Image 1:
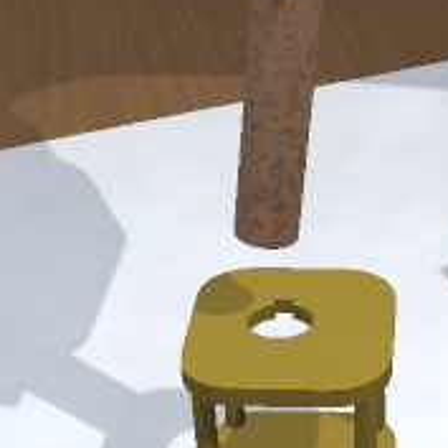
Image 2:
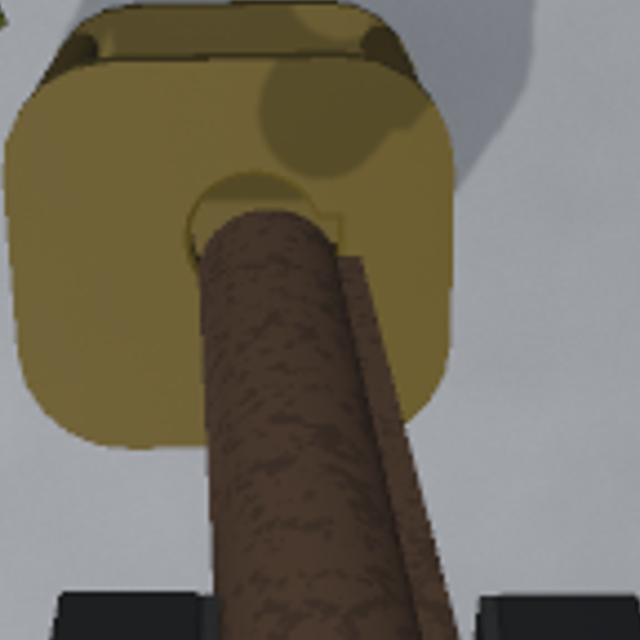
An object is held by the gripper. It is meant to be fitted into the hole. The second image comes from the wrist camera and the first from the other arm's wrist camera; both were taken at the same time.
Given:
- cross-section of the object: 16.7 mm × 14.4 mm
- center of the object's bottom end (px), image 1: (266, 233)
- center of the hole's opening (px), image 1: (280, 318)
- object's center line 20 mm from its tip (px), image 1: (273, 149)
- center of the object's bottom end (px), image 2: (268, 273)
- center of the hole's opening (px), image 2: (254, 239)
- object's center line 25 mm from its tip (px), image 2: (283, 388)
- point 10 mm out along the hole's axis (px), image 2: (255, 264)
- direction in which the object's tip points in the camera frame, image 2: [-0.06, -0.50, 0.86]
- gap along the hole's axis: 21 mm
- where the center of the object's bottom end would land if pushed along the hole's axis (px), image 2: (266, 220)
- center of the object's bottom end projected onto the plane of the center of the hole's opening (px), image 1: (271, 315)
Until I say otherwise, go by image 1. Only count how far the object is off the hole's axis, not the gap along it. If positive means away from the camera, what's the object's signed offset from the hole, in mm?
+2 mm
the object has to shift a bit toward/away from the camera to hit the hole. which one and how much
toward, 2 mm
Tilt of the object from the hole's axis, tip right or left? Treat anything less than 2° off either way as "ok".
left
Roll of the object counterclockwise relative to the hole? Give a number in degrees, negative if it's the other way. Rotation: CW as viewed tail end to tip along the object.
-1
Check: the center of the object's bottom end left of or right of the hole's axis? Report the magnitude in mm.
2 mm left
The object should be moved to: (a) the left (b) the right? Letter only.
b
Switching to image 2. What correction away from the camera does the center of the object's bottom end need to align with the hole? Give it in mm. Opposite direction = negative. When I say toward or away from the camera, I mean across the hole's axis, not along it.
2
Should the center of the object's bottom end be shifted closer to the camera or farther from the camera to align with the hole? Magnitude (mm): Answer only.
2 mm farther
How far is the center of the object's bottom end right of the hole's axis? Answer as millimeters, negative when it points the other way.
1
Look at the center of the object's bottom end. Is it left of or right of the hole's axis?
right
